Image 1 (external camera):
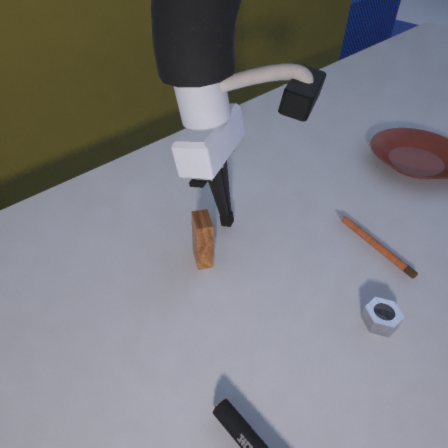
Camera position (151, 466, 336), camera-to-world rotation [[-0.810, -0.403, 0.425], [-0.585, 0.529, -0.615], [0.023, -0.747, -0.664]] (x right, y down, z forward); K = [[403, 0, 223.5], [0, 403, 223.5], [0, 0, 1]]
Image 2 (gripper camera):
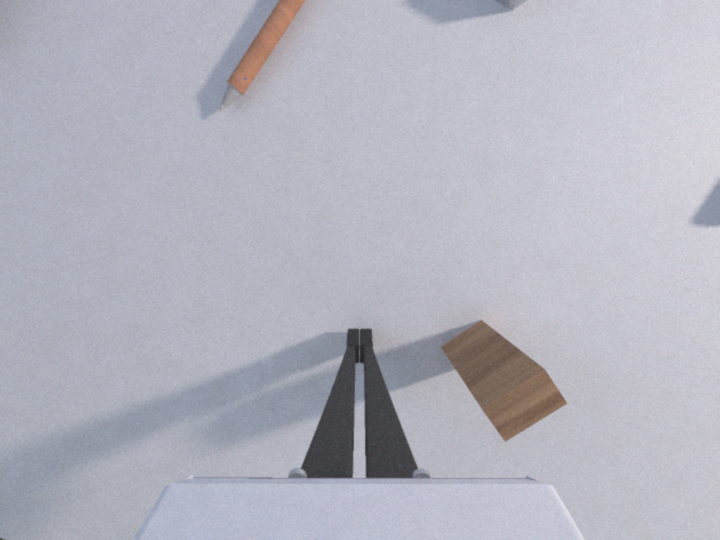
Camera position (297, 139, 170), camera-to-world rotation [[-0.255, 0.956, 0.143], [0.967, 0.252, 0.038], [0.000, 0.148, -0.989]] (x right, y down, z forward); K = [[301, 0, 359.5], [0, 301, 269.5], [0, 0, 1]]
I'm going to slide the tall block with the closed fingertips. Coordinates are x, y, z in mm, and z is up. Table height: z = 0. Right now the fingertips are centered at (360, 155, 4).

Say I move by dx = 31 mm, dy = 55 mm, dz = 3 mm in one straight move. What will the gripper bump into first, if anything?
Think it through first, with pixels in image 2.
Path of the gripper's tip: (359, 337) to (437, 410)
Height above the table: 4 mm to 7 mm
Nothing is in the way.
Answer: Nothing
